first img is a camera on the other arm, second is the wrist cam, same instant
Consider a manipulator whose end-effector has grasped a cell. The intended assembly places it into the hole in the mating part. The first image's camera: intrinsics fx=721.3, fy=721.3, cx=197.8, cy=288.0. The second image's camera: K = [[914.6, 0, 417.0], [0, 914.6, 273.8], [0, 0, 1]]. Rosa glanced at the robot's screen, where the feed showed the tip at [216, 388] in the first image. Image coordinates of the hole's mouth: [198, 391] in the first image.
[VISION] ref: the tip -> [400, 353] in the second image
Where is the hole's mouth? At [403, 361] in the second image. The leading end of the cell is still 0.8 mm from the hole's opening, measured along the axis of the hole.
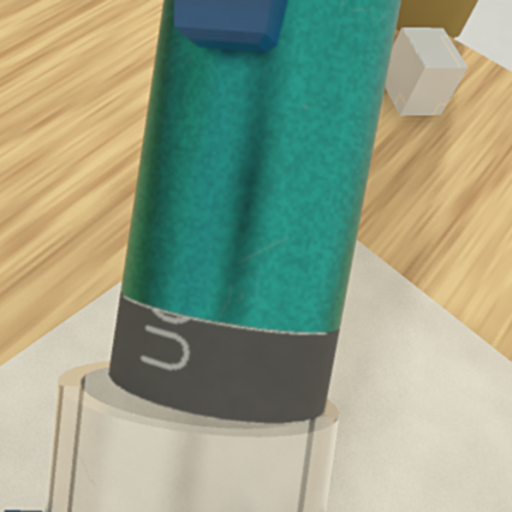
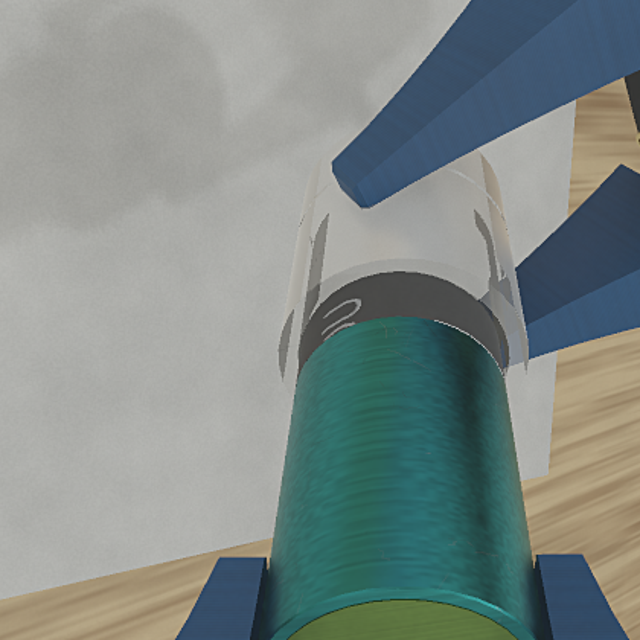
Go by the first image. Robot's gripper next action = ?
Swing the cell's rear end 2° to the left, pivoting on its tip. Shift the cell 2.6 mm to the left. Then push it straight in.
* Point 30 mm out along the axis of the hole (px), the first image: [222, 194]
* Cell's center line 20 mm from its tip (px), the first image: [237, 258]
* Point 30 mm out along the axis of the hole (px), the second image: [404, 498]
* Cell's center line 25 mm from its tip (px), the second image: [401, 458]
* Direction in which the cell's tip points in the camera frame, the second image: [-0.02, -0.54, 0.84]
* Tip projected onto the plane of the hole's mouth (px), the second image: [400, 350]
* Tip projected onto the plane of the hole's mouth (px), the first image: [215, 394]
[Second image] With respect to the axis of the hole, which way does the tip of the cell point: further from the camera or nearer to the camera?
Further
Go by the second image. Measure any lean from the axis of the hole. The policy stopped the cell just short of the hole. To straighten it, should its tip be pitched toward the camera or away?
Its tip should be pitched toward the camera.
